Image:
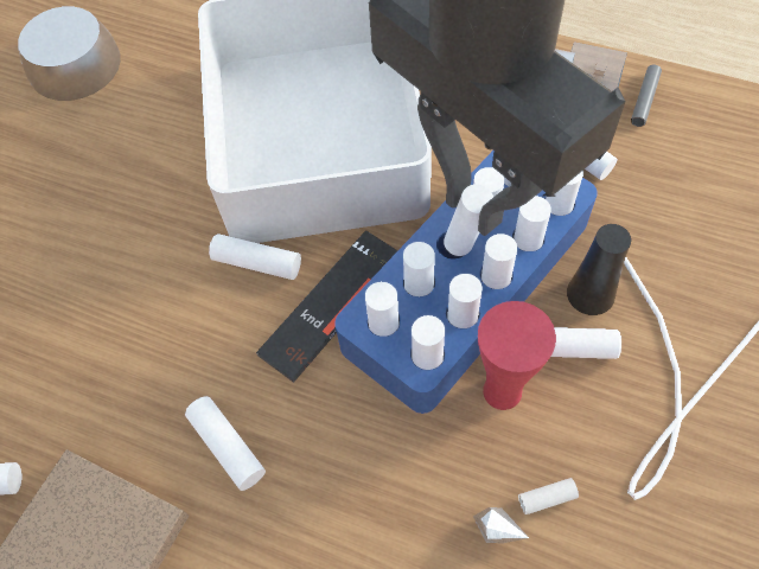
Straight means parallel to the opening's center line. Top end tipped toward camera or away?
toward

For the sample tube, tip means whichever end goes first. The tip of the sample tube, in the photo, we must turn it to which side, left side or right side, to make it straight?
right

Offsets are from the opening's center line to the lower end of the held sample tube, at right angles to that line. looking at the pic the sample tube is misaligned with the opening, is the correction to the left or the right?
to the left
